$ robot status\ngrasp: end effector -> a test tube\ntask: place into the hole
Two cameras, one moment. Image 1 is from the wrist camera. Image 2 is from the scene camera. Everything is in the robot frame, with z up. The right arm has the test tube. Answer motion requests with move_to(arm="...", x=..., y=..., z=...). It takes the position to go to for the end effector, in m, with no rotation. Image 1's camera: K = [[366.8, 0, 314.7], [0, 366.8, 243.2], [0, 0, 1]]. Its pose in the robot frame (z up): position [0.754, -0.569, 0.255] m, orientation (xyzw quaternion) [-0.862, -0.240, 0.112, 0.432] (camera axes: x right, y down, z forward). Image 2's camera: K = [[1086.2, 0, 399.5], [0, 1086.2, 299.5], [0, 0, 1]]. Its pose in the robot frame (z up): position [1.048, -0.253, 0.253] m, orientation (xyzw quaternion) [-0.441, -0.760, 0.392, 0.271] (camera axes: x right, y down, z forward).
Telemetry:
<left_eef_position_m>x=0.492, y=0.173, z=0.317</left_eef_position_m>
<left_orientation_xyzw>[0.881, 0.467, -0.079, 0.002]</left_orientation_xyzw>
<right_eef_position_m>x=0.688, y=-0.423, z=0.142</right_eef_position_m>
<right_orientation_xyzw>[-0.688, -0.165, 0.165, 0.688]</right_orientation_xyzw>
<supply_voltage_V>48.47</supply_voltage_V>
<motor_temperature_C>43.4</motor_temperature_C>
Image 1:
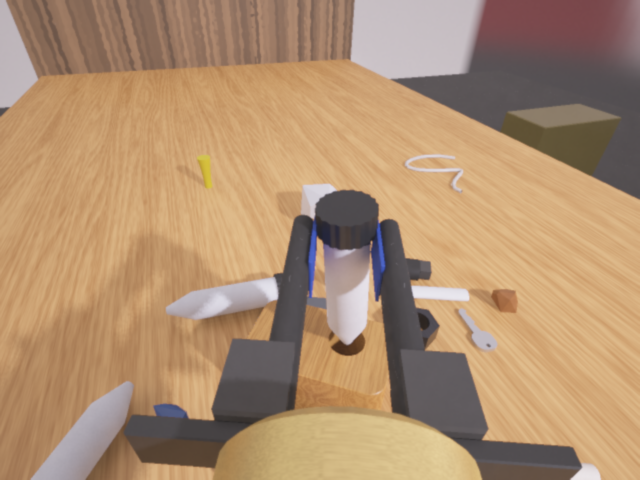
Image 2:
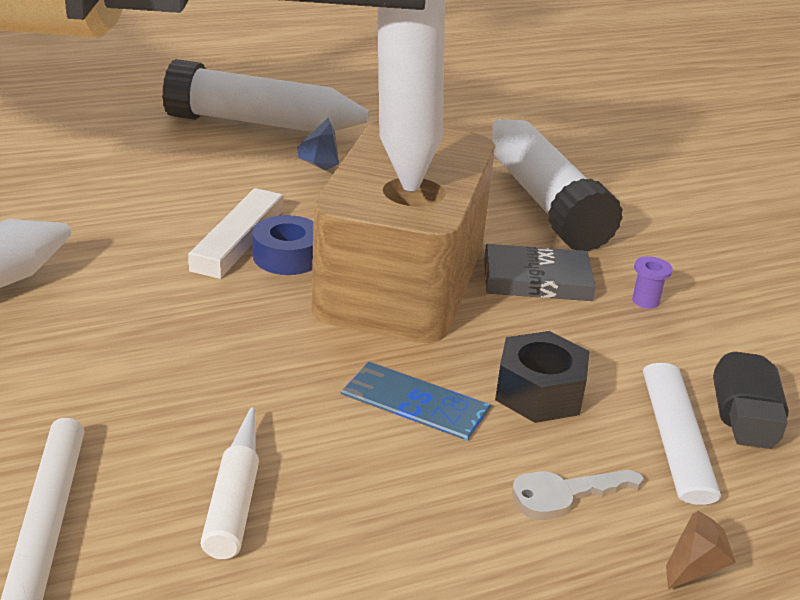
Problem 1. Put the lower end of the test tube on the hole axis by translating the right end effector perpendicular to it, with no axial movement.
move_to(arm="right", x=0.687, y=-0.422, z=0.142)
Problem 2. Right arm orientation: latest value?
[-0.688, -0.165, 0.165, 0.688]
